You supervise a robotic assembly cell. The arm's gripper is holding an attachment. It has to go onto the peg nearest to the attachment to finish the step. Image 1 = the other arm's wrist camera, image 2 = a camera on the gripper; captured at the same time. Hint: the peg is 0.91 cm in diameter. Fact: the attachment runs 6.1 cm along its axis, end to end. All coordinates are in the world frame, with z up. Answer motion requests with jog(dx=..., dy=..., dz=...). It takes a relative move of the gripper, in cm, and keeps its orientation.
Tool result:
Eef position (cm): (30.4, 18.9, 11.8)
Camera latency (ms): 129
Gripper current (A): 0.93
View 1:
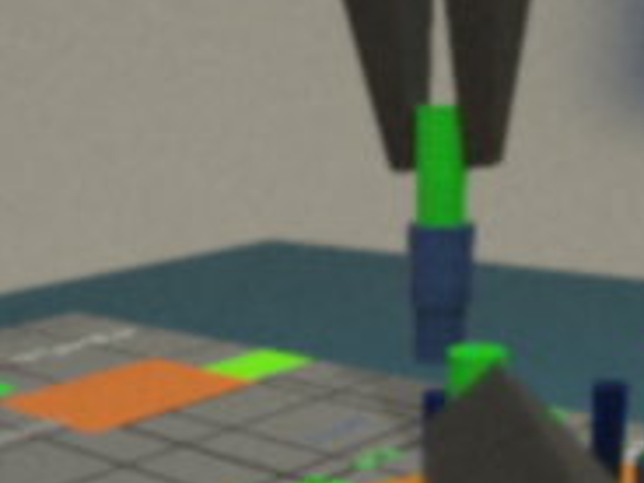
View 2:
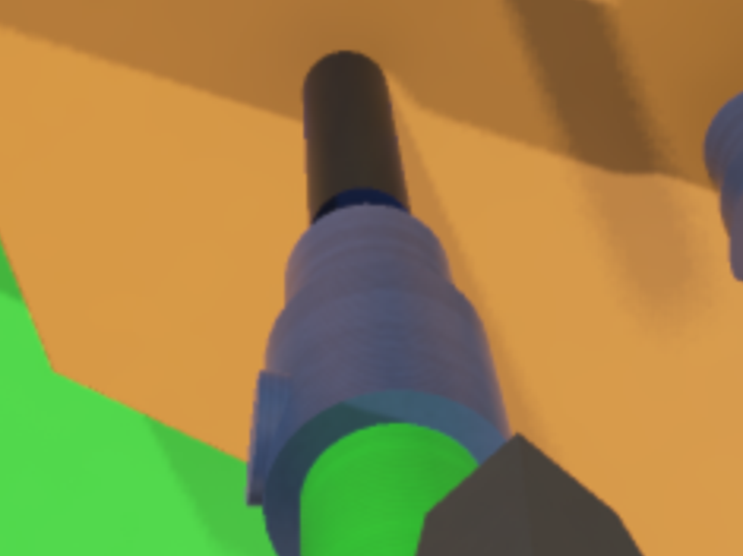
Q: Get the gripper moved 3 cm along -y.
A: jog(dx=0.0, dy=-3.0, dz=0.0)
